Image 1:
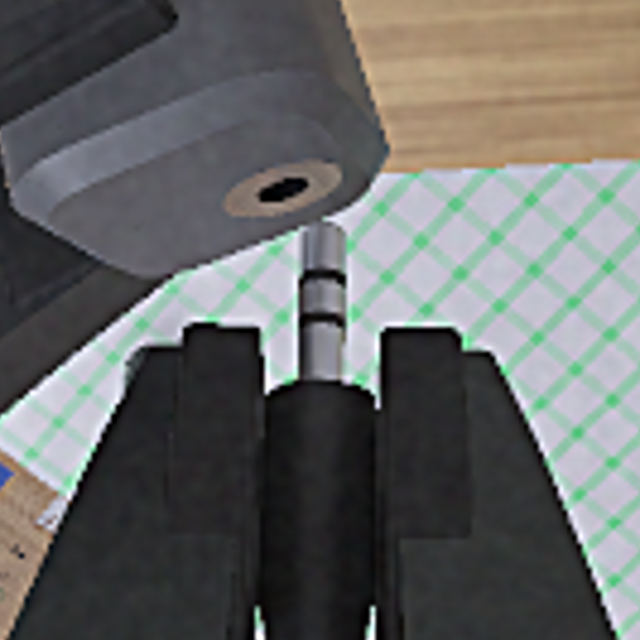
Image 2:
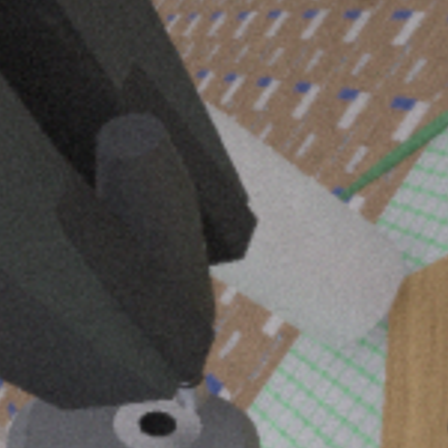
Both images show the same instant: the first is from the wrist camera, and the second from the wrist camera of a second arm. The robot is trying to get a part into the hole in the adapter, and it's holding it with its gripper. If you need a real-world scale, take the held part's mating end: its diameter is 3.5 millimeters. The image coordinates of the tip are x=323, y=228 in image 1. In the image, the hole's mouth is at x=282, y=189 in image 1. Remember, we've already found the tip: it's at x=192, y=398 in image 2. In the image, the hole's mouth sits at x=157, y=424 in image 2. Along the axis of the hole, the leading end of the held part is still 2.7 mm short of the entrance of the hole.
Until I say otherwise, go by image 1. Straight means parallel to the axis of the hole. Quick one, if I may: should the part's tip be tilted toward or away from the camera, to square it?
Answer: Toward

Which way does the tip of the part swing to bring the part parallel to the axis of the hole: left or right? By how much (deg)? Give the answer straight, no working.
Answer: left, 16°

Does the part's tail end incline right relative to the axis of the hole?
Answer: no

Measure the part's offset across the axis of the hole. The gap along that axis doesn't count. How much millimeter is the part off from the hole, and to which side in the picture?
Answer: 2 mm to the right

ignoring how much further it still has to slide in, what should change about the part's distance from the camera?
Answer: make it closer
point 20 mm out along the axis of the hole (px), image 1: x=357, y=439
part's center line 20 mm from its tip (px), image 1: x=318, y=477
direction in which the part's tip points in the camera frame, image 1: [0.03, -0.91, 0.40]
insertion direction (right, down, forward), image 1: [-0.26, -0.92, 0.30]
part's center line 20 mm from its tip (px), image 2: x=163, y=272
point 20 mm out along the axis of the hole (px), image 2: x=166, y=267
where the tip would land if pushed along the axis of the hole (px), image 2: x=191, y=417
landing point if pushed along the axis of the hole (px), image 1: x=313, y=196
